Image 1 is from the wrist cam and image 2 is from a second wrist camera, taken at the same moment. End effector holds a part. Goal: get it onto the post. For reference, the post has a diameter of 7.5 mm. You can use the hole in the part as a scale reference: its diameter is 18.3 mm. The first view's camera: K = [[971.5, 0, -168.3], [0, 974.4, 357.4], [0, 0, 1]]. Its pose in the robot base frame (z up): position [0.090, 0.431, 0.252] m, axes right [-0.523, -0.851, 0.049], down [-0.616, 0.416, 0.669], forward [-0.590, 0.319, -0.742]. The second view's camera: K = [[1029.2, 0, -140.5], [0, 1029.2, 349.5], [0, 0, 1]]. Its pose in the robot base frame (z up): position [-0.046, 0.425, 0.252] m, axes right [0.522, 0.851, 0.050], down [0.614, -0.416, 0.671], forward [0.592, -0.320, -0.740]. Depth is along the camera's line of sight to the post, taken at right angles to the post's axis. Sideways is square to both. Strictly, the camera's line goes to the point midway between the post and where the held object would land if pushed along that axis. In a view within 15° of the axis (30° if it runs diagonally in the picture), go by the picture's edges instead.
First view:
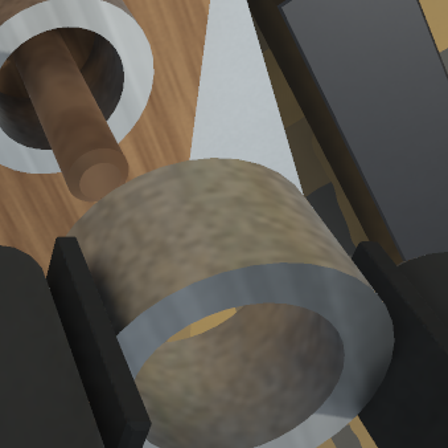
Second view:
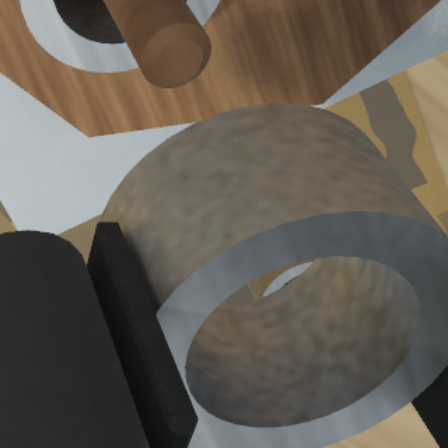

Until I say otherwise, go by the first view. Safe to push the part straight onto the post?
Yes. It's lined up and straight, so guide it straight on.
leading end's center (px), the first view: (177,273)
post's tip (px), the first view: (100,181)
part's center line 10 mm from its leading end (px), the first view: (211,339)
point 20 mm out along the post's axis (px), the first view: (148,282)
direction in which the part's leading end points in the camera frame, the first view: [-0.05, -0.67, 0.74]
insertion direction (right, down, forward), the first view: [-0.05, -0.67, 0.74]
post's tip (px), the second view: (178,61)
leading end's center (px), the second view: (236,231)
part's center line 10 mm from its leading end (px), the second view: (274,300)
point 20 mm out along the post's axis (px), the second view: (240,163)
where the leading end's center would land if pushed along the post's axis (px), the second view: (164,100)
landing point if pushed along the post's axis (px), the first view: (112,147)

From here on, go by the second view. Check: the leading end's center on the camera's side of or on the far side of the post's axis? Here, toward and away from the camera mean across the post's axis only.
far side

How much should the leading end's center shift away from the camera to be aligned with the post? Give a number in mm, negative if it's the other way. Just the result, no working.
-3.3
